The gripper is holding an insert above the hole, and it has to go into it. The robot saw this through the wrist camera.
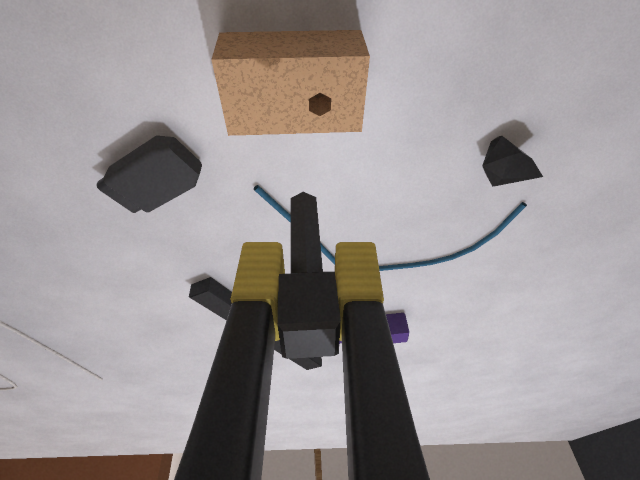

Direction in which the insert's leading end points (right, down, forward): [-0.06, -0.68, 0.73]
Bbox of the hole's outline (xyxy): [308, 93, 331, 115]
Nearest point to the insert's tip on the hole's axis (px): [328, 181]
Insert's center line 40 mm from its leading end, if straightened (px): [309, 333]
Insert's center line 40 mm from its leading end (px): [308, 320]
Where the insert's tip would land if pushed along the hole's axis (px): [300, 125]
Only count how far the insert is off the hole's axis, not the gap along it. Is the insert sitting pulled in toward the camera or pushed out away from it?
Pushed out away from the camera, 7.3 mm.
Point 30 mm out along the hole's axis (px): [326, 159]
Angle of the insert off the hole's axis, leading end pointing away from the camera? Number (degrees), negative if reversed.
8
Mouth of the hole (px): [320, 104]
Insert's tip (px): [303, 203]
